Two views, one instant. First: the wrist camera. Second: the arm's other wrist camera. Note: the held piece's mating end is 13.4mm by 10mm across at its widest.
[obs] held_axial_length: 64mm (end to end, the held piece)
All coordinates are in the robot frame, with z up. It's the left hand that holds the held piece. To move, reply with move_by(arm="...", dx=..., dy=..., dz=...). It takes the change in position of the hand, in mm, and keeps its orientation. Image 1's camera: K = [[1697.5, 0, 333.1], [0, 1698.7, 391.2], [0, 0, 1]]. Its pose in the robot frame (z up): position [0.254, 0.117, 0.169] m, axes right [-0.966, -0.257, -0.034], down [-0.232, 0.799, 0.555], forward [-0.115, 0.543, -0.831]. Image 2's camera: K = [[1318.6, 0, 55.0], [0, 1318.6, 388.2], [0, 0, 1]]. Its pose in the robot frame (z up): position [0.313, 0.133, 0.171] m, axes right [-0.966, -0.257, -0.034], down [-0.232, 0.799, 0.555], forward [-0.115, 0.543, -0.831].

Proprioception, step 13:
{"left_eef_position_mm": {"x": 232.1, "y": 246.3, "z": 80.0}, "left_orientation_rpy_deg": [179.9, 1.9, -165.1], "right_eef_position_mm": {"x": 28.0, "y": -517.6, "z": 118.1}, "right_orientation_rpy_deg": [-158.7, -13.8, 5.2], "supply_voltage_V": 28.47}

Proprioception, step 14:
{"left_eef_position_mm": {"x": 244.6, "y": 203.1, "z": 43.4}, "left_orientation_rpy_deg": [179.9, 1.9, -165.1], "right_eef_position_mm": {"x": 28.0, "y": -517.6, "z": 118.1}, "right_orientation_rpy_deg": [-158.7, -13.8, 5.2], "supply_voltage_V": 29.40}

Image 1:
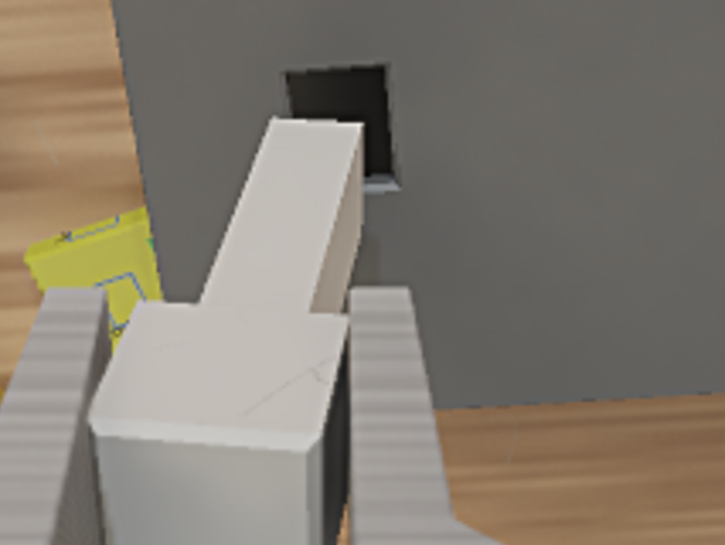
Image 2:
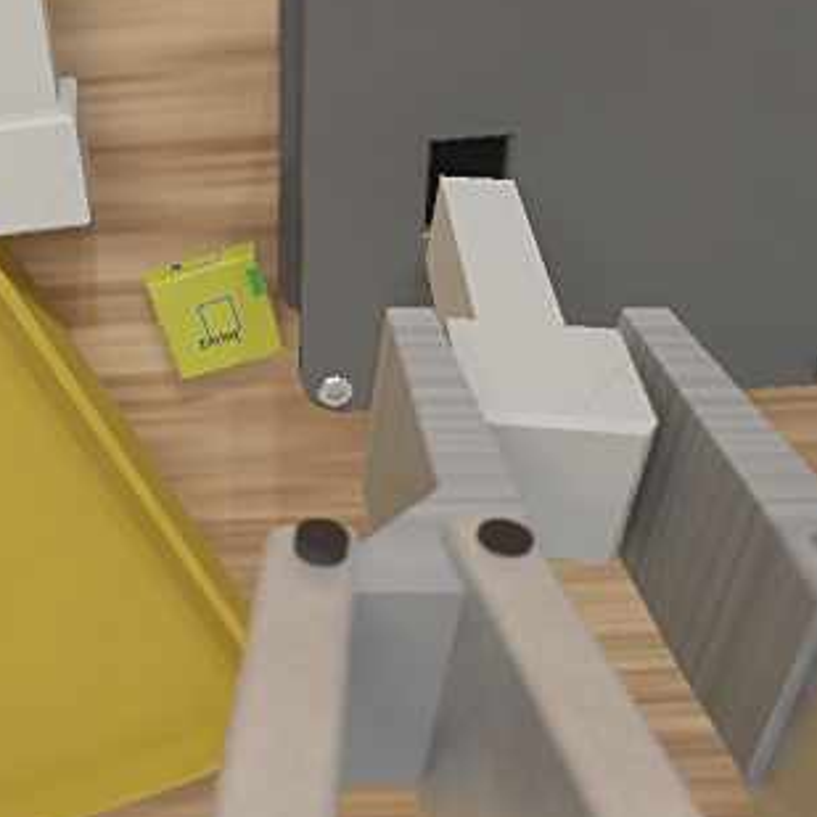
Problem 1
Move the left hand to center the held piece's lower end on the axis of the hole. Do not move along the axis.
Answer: move_by(arm="left", dx=-2.1, dy=-0.7, dz=0.0)

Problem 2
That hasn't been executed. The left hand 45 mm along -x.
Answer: move_by(arm="left", dx=-45.0, dy=0.0, dz=0.0)
